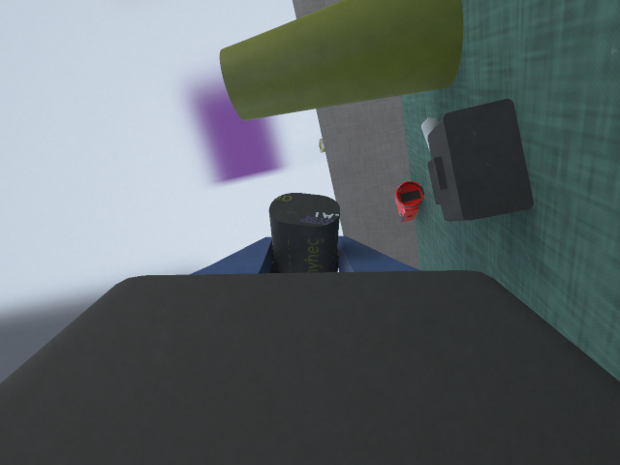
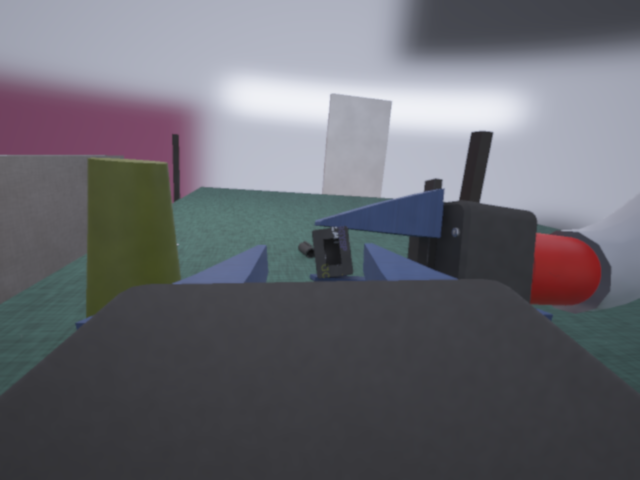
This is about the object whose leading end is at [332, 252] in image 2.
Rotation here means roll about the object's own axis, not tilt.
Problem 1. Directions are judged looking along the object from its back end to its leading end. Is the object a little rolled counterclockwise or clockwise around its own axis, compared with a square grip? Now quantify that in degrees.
Clockwise, 12°
